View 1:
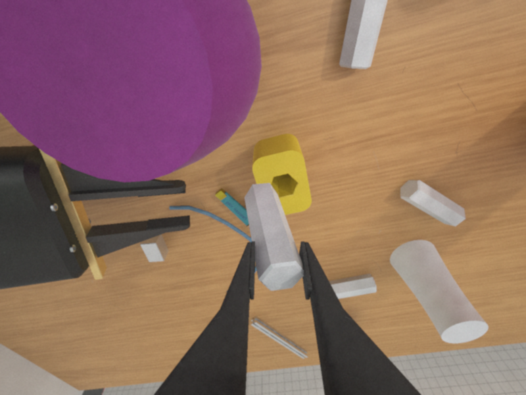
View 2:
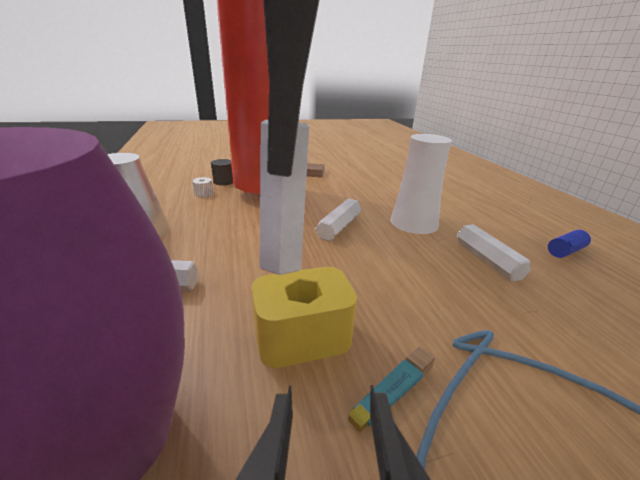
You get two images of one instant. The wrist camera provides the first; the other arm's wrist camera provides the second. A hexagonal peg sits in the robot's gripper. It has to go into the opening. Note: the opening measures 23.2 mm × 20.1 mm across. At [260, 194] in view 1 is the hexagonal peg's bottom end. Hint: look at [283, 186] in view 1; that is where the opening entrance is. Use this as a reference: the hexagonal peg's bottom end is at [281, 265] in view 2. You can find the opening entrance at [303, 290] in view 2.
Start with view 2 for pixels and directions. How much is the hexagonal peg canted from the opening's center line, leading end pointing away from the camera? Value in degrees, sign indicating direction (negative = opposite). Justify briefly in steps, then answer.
If it were straight, the hexagonal peg would be seen about 55° from end-on
It's seen about 64° from end-on
Its back end leans 64 - 55 = 9° away from the camera, so its leading end points towards the camera
Answer: -9
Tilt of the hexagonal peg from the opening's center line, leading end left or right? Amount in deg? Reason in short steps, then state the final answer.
Leading end at [281, 265]
30 mm back along its center line: [283, 206]
If it were straight, that would be at [279, 210]
The difference has a component of 3.3 px right
At about 2.23 px/mm, that's 3.3 / 2.23 = 1.5 mm
Its back end leans asin(1.5 / 30) = 3° that way, so its leading end points left
Answer: Left, 3°
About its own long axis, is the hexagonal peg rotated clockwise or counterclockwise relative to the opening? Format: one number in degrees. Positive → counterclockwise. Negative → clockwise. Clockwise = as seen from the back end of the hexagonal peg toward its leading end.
-15
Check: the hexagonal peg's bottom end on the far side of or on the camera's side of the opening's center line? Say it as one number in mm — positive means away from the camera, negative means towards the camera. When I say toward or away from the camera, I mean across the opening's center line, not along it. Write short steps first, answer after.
View 2: leading end at [281, 265], opening at [303, 290]
View 1: leading end at [260, 194], opening at [283, 186]
Let g be the gap along the axis, d the offset away from view 2's camera, and s the offset to the right in view 2
s ≈ -11.9 mm
In view 2 it looks 11.8 mm out along the axis: 0.78 g + 0.63 d + 0.02 s = 11.8
In view 1 it looks -16.0 mm across the axis (right is positive): 0.99 d - 0.12 s = -16.0
Solving: g = 29.7 mm, d = -17.6 mm
Answer: -17.6
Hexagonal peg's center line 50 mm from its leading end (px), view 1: [275, 250]
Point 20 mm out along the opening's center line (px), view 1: [285, 200]
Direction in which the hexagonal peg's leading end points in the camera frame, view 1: [-0.16, -0.58, 0.80]
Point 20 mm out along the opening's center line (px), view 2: [303, 261]
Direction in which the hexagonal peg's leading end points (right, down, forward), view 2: [-0.08, 0.94, 0.35]
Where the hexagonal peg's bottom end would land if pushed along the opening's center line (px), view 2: [282, 311]
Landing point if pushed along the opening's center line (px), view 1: [261, 174]
